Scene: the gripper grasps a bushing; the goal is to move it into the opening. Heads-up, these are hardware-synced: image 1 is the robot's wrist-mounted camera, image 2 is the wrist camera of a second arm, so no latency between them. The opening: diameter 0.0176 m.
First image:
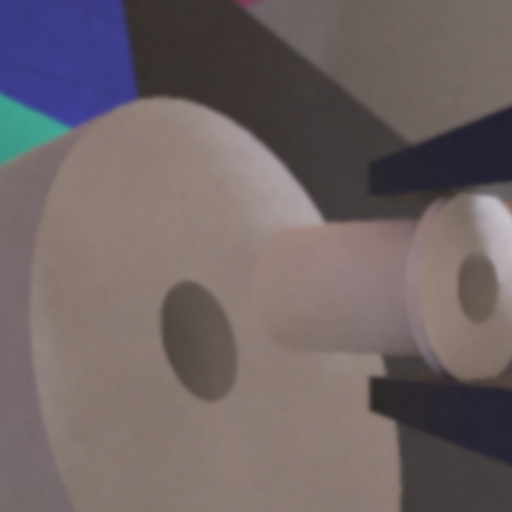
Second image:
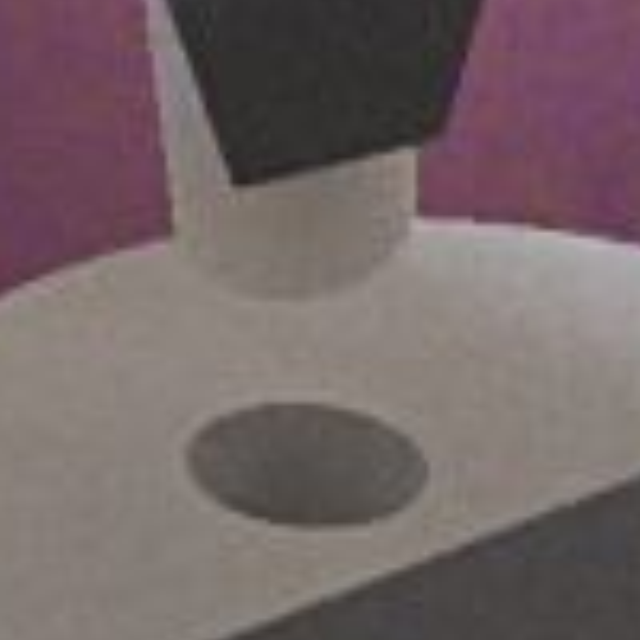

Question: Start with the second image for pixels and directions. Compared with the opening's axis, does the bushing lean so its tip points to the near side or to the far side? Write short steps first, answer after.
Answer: If it were straight, the bushing would be seen about 65° from end-on
It's seen about 46° from end-on
Its back end leans 65 - 46 = 19° to the near side, so its tip points to the far side
So: Far side

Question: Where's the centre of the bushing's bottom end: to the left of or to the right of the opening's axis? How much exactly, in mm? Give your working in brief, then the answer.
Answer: Tip at [294, 211], opening at [306, 463]
Gap along the axis ≈ 18.4 mm
Pushed straight in, it lands at [272, 449]
Its miss has a component of 36.2 px left
Scale that way ≈ 13.79 px/mm
Offset = 36.2 / 13.79 = 2.6 mm
So: 2.6 mm left

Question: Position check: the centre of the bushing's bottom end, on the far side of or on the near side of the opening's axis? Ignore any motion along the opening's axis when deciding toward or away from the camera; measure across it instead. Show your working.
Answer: The second image: tip at [294, 211], opening at [306, 463]
The first image: tip at [298, 288], opening at [200, 341]
Let g be the gap along the axis, d the offset away from the second image's camera, and s the offset to the right in the second image
s ≈ -2.6 mm
In the second image it looks 16.7 mm out along the axis: 0.86 g + 0.5 d = 16.7
In the first image it looks -2.7 mm across the axis (down is positive): -0.89 d + 0.45 s = -2.7
Solving: g = 18.4 mm, d = 1.7 mm
So: Far side
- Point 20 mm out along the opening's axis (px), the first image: [320, 302]
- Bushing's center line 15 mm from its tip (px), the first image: [387, 287]
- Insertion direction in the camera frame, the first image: [-0.88, 0.27, 0.38]
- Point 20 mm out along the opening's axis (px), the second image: [334, 203]
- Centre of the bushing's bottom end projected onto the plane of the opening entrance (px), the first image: [188, 324]

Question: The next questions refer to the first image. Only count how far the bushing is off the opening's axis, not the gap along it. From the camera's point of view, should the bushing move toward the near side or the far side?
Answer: Toward the far side.

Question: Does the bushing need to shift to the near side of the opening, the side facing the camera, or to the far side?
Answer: far
